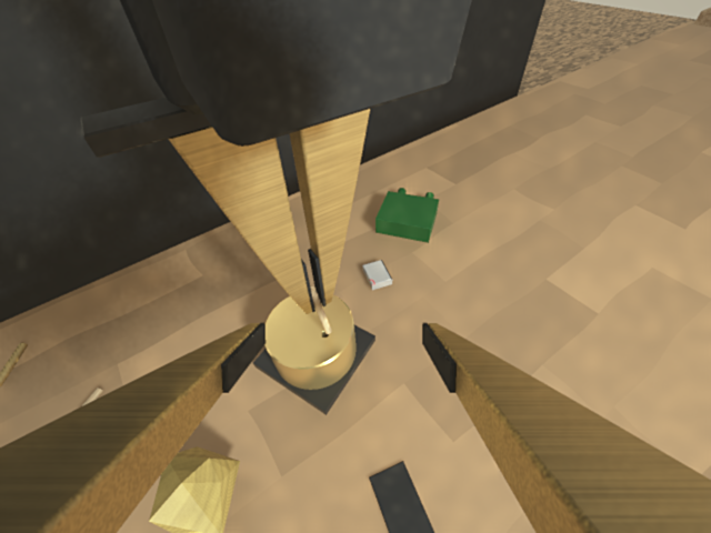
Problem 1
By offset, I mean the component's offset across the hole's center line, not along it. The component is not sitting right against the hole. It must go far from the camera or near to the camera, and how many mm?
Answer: Near to the camera, by 1.4 mm.
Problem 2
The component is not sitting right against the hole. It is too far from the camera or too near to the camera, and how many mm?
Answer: Too far from the camera, by 1.4 mm.
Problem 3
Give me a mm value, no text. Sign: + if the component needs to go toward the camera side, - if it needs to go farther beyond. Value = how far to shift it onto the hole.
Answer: 1.4
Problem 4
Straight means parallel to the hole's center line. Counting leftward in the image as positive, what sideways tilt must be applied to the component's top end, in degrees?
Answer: -6°
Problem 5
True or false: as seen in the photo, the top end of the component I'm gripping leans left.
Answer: True
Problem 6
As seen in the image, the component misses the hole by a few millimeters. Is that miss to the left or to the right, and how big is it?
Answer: To the right, 2.4 mm
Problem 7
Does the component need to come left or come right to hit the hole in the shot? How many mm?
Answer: Left, 2.4 mm
